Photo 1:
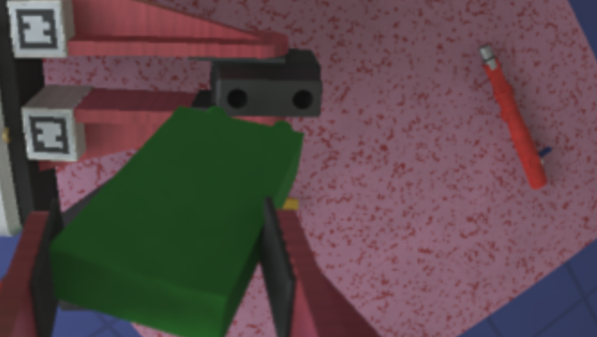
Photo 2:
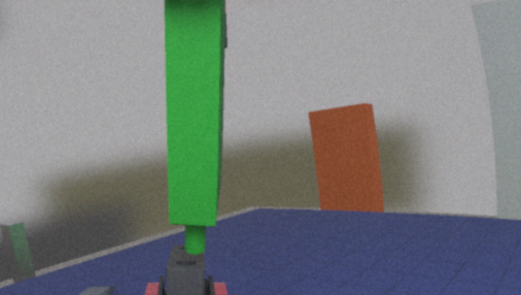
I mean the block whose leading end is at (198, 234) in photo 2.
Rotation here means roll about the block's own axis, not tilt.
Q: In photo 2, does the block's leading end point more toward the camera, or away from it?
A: away
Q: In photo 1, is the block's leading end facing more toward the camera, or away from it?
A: away
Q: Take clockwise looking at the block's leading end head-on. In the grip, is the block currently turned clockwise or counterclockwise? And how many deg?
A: counterclockwise, 5°
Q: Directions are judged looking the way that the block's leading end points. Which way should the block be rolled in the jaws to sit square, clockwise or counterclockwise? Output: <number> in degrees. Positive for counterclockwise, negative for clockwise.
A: 5
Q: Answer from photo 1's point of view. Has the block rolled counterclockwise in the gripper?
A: no
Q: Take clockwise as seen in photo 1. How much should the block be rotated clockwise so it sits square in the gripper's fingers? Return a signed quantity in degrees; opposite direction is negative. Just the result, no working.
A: -5
